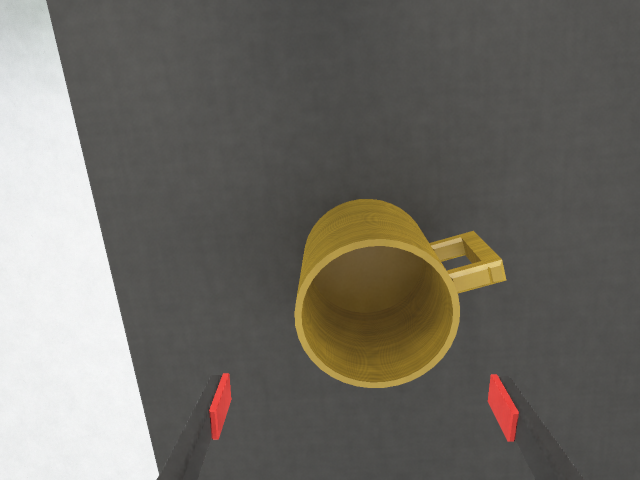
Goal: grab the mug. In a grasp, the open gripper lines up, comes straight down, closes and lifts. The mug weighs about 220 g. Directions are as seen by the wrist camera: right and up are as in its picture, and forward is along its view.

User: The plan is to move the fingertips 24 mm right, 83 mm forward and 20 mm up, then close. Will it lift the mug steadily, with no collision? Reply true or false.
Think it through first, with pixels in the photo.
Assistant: Open fingertips: (303, 303) and (478, 303)
Their height above the table: 65 mm
Way in: a finger hits the mug at (297, 330).
Answer: false
